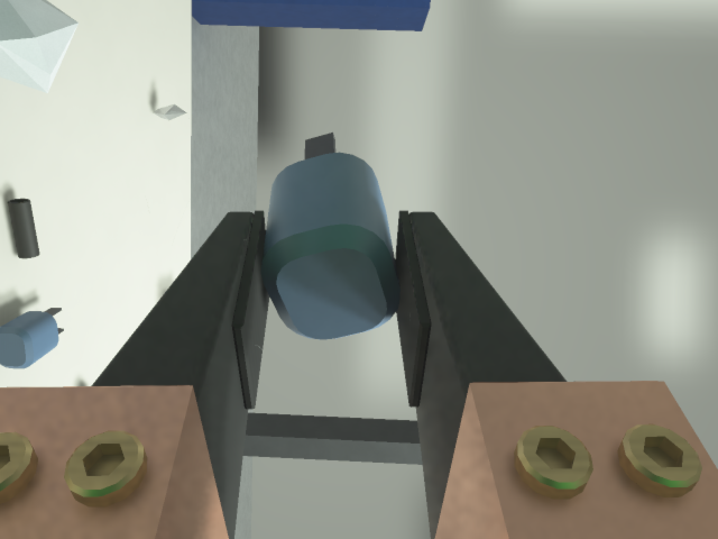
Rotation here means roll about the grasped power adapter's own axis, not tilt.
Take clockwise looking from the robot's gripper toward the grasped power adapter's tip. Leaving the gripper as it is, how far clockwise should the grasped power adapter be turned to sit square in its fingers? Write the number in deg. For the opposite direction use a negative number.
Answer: 16

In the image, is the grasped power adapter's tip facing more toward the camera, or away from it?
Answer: away
